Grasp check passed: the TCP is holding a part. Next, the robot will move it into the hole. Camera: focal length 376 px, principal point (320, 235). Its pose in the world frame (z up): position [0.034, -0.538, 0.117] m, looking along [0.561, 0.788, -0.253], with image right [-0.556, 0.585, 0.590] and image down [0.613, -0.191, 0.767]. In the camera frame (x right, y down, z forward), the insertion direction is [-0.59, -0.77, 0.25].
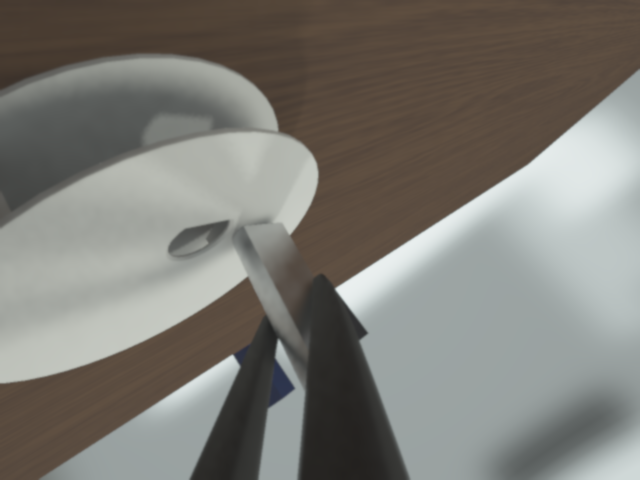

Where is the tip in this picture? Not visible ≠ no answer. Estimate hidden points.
(257, 233)
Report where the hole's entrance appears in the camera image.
(201, 238)
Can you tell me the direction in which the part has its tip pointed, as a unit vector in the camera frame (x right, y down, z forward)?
[-0.48, -0.76, 0.45]
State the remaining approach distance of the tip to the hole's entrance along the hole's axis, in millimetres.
2.5 mm
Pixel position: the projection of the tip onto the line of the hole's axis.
(205, 244)
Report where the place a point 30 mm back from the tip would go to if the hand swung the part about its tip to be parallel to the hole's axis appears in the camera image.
(307, 302)
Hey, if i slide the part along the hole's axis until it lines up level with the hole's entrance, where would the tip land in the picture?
(254, 228)
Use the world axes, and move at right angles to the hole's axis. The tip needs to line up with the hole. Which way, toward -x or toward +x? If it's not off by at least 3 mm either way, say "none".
none
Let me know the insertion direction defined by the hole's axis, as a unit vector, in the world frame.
[0.00, 0.00, -1.00]
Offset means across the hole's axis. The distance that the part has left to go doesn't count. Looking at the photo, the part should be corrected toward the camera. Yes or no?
Yes
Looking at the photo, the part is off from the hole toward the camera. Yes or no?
No
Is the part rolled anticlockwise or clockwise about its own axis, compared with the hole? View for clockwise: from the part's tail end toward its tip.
Anticlockwise
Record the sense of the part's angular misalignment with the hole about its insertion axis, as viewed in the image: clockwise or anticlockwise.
anticlockwise
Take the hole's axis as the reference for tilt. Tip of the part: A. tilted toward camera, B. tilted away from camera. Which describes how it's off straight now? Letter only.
B
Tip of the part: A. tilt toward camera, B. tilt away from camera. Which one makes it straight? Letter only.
A
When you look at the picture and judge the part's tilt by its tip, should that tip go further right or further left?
The tip should go further left.
